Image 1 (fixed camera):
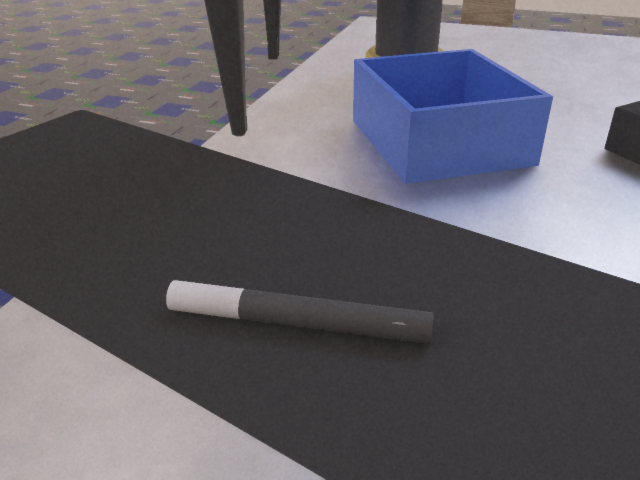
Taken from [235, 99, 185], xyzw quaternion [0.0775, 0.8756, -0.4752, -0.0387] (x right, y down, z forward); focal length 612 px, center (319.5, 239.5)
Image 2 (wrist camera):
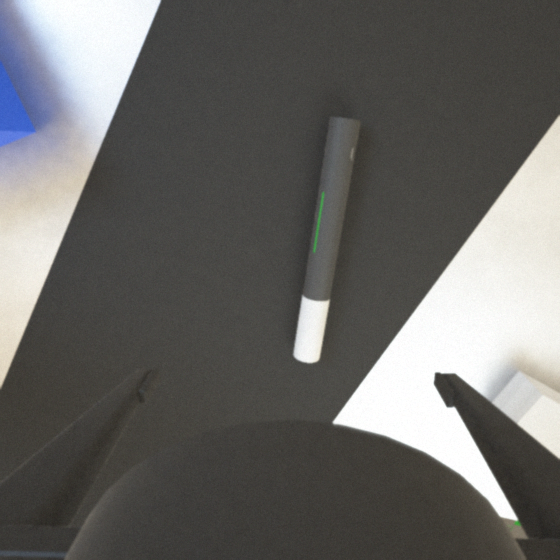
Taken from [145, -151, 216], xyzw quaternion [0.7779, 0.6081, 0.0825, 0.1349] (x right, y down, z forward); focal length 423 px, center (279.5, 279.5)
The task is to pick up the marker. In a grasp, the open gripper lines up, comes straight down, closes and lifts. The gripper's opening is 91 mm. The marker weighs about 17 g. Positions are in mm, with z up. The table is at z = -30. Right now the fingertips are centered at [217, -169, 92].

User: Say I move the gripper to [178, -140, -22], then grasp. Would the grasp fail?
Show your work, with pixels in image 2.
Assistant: Open fingertips: [247, 198] and [411, 198]
Their height above the table: 8 mm
Way in: clear.
The fingers overlap it by 8 mm from their tips.
Width at the pads: 16 mm
Once gripped, the pads press on it about 10° from head-on.
Weight: about 17 g
Center of mass: [324, 248], 29 mm horizontally from the middle of where it's gripped
The pads can hold that.
Answer: No.
